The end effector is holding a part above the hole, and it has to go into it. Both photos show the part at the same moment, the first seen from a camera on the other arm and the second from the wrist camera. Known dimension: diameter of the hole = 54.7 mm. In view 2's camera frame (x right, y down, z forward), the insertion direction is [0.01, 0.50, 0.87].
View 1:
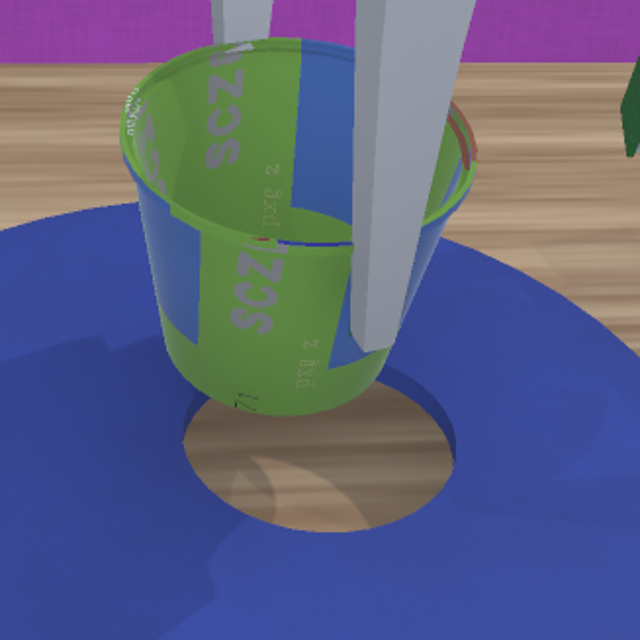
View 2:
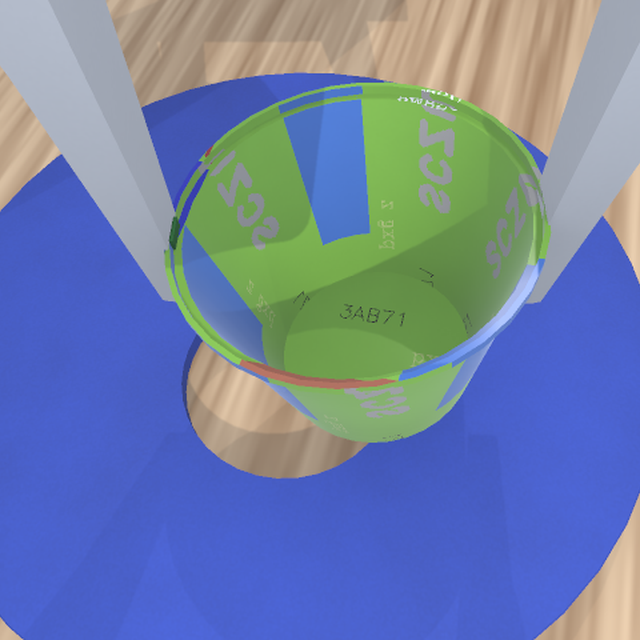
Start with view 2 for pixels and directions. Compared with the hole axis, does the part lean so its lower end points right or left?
right

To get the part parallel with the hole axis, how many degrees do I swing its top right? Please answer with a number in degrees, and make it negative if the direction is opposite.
6.8
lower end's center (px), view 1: (276, 333)
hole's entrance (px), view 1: (319, 432)
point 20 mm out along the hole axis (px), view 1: (326, 353)
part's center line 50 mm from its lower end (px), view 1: (298, 137)
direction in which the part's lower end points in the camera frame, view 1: [-0.08, 0.79, 0.61]
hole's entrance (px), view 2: (289, 372)
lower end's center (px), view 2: (375, 350)
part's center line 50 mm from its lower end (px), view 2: (351, 217)
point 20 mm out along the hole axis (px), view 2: (281, 334)
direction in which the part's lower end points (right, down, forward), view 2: [0.13, 0.50, 0.85]
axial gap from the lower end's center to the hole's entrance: 9.7 mm
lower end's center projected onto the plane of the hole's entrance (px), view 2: (373, 367)
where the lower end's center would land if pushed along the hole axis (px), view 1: (273, 369)

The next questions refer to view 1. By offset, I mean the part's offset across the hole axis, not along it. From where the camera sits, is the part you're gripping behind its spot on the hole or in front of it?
Behind

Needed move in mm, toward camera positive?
19.0 mm

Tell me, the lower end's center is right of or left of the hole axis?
left

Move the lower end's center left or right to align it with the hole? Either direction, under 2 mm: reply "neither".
right
